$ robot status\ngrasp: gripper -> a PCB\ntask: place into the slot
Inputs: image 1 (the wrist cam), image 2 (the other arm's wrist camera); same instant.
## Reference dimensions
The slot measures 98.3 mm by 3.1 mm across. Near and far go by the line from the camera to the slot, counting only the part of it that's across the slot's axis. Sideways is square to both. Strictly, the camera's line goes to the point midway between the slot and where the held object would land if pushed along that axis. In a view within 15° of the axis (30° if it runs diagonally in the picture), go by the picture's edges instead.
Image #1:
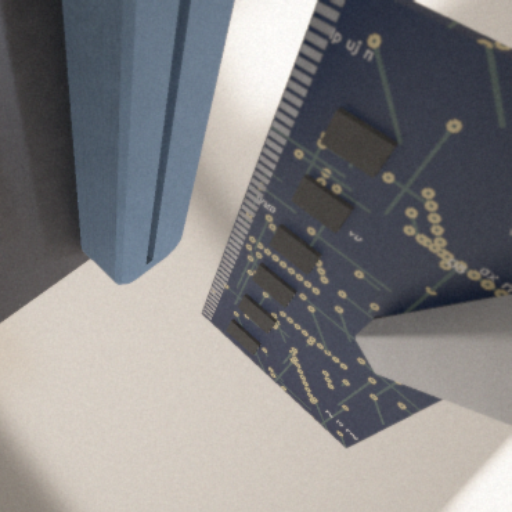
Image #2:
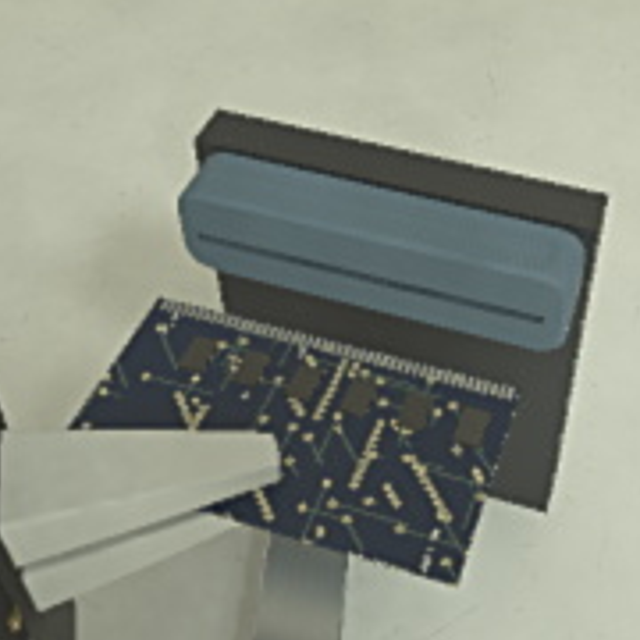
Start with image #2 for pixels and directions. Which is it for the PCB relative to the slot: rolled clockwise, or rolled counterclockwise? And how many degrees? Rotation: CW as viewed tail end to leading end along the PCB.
0°
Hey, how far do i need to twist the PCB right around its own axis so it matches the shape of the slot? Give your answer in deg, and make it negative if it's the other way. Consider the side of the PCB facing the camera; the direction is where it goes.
0
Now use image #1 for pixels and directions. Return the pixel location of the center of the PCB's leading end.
[241, 207]
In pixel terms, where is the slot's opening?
[165, 146]
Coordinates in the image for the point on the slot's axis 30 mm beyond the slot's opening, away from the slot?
[263, 222]
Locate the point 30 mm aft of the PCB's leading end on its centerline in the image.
[356, 298]
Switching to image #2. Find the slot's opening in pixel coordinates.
[365, 277]
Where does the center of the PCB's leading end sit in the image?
[333, 342]
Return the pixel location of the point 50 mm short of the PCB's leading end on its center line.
[249, 508]
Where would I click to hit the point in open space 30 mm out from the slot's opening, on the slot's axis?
[323, 359]
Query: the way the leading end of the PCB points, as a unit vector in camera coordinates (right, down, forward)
[0.29, -0.66, 0.70]
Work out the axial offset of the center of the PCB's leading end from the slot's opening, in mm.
24 mm
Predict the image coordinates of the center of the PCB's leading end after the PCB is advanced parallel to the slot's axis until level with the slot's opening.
[366, 278]
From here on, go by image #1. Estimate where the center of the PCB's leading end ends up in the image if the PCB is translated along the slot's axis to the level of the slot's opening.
[165, 147]
